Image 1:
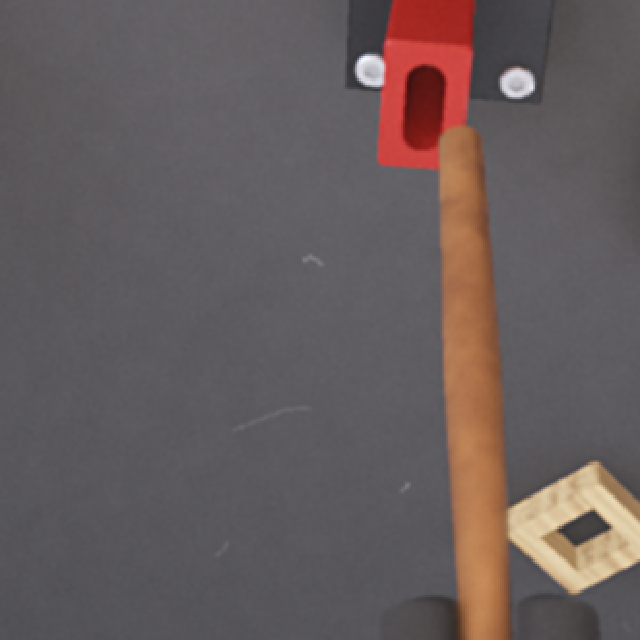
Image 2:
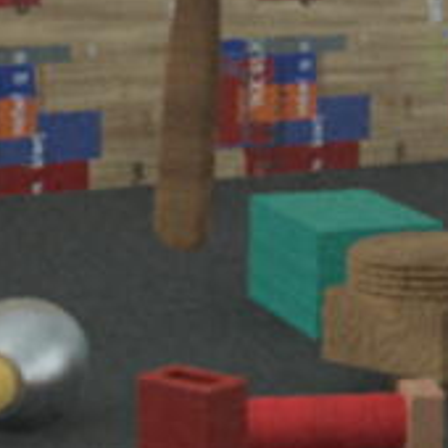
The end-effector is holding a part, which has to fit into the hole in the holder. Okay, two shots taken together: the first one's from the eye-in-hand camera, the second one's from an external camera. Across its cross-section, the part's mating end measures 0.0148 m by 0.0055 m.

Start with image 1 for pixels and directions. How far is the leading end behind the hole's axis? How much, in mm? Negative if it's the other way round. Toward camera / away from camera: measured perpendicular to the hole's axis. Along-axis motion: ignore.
-9
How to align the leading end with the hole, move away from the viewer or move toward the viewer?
Away
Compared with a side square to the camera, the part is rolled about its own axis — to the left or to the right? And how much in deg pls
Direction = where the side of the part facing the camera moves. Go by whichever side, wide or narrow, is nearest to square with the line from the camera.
0 degrees
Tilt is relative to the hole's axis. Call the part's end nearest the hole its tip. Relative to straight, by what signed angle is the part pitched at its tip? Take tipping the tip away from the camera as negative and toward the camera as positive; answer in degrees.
+2°
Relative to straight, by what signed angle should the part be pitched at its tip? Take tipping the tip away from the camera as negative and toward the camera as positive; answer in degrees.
-2°
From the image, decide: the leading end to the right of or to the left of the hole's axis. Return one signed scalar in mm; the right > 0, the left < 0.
6
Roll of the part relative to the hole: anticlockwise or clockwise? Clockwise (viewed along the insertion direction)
Anticlockwise
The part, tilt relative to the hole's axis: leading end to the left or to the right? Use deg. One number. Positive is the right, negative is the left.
-3
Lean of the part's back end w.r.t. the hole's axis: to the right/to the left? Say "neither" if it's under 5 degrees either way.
neither
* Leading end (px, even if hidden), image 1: [461, 157]
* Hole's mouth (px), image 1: [423, 108]
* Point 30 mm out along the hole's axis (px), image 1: [410, 221]
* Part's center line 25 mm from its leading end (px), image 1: [468, 285]
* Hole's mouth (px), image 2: [192, 377]
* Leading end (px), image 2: [180, 248]
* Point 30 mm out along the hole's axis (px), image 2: [193, 249]
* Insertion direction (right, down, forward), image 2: [-0.03, 0.99, 0.12]
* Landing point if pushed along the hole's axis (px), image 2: [180, 366]
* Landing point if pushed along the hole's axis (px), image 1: [465, 58]
